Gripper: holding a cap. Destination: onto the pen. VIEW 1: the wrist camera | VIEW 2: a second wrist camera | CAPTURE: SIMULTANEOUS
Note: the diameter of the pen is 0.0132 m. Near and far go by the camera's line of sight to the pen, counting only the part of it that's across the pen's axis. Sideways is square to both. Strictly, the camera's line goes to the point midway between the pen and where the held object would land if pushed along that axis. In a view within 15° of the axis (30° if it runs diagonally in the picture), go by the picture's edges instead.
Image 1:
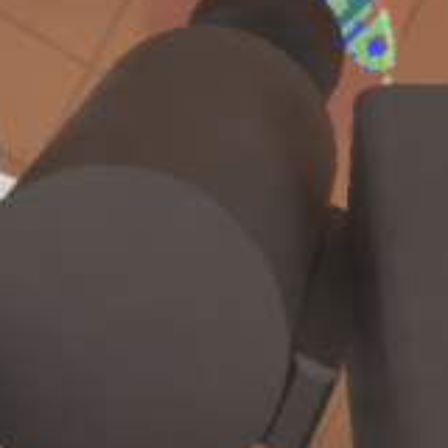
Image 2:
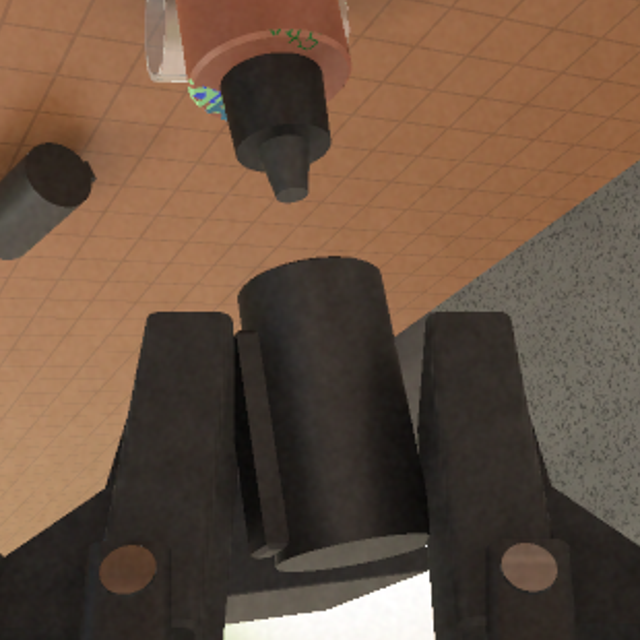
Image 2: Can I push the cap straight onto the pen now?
Yes. It's lined up and straight, so slide it straight on.
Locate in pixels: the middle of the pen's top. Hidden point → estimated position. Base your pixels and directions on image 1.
[235, 102]
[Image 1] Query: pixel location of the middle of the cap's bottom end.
[208, 151]
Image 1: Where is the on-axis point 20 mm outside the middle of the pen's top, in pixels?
[189, 190]
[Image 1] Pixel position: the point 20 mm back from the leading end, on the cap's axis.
[154, 259]
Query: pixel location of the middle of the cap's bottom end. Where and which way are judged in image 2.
[309, 286]
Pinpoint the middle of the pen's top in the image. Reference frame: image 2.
[292, 195]
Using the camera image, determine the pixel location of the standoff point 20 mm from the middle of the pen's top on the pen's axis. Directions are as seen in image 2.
[320, 350]
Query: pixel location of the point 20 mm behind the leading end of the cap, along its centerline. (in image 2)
[339, 455]
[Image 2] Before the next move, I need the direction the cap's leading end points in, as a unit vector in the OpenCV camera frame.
[-0.18, -0.89, 0.41]
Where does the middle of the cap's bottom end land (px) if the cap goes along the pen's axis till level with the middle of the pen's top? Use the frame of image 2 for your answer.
[292, 195]
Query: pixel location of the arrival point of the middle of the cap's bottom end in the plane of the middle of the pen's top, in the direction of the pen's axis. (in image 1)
[234, 102]
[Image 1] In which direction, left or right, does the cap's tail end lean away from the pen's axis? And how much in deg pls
0 degrees
